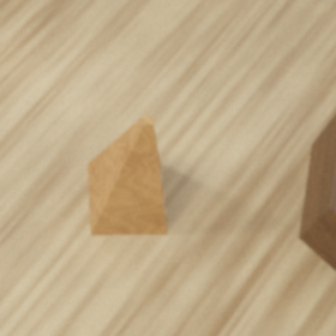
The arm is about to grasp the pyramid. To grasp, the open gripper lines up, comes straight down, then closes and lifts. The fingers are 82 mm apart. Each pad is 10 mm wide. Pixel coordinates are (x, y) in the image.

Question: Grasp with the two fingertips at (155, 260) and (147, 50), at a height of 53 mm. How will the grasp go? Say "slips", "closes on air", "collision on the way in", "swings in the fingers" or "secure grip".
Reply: secure grip
